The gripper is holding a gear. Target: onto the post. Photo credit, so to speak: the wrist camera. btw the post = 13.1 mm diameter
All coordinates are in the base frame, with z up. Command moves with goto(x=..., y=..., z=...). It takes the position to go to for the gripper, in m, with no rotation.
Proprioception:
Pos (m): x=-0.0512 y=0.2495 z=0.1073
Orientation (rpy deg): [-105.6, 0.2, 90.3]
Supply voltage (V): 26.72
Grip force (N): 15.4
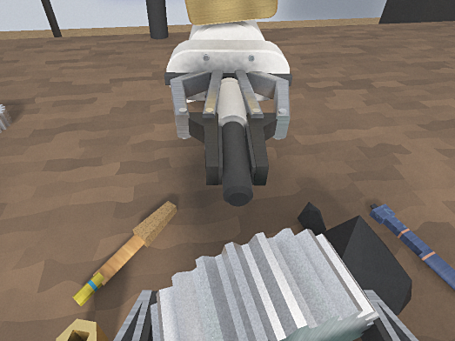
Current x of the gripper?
-0.0512

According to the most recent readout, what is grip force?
15.4 N

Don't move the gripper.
goto(x=-0.0512, y=0.2495, z=0.1073)
